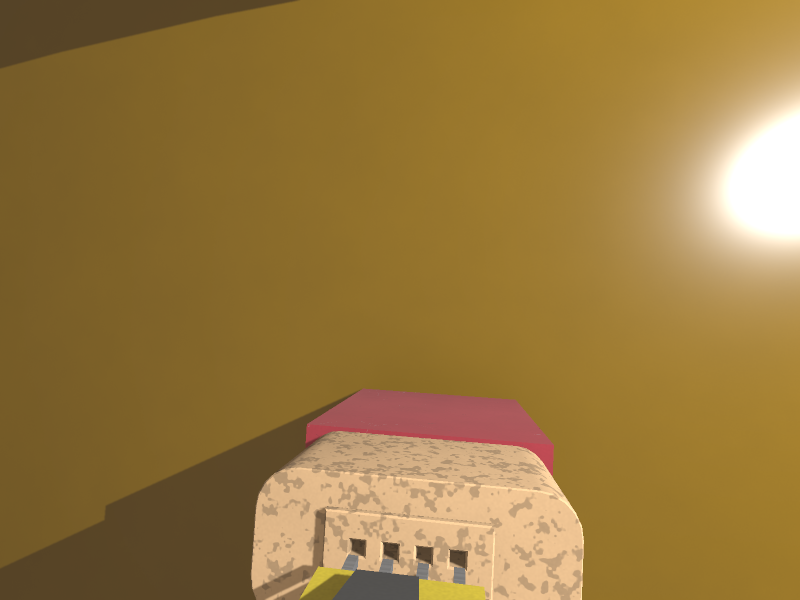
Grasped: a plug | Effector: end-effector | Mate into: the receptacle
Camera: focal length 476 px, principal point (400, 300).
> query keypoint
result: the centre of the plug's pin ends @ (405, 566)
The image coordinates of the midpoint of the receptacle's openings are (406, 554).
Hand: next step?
It's lined up and straight, so guide it straight in.

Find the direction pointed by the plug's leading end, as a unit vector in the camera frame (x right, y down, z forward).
[0.12, 0.06, 0.99]

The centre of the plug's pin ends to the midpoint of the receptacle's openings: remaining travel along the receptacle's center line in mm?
5.8 mm

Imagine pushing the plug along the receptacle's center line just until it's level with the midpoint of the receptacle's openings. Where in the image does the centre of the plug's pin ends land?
(408, 554)

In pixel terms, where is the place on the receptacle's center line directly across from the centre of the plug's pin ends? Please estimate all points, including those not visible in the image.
(403, 566)
